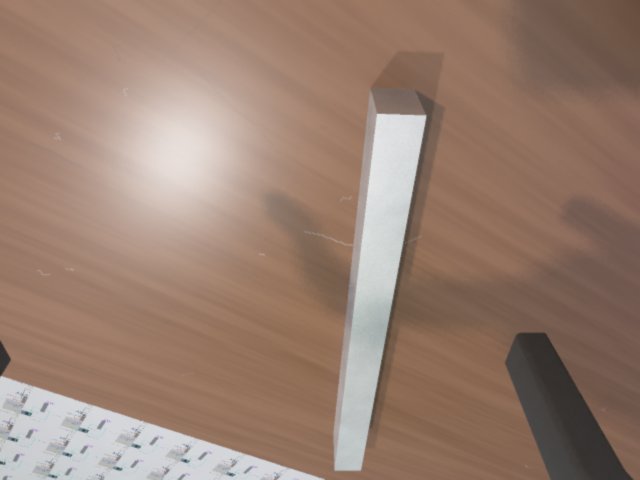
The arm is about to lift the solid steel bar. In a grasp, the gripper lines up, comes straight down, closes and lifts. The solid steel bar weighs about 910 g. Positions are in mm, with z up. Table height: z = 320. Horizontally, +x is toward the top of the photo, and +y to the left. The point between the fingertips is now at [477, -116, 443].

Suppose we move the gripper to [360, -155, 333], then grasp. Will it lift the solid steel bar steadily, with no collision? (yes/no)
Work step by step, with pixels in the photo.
Open fingertips: [264, 328] and [464, 330]
Their height above the table: 13 mm
Way in: clear.
The fingers overlap it by 14 mm from their tips.
Width at the pads: 17 mm
Once gripped, the pads press on it head-on.
Weight: about 910 g
Center of mass: [364, 327], 1 mm horizontally from the middle of where it's gripped
The pads can hold that.
Answer: yes

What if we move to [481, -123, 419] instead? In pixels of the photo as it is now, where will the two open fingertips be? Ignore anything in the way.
[71, 257] and [509, 263]

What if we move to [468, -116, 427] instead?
[48, 318] and [482, 322]

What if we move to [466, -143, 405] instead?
[178, 268] and [551, 273]

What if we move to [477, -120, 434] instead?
[36, 316] and [512, 321]
